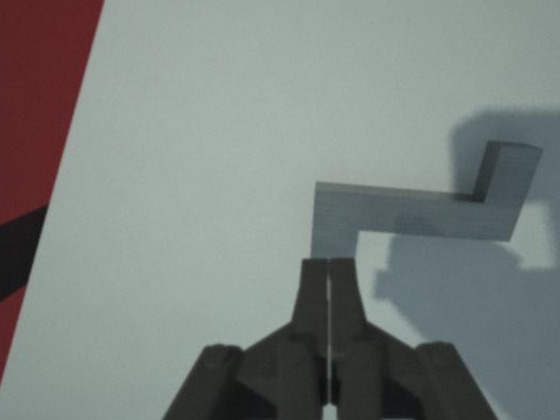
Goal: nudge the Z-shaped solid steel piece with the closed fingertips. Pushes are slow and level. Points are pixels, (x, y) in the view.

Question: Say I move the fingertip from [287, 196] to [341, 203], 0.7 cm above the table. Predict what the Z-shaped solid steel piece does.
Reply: It slides along with almost no turn.
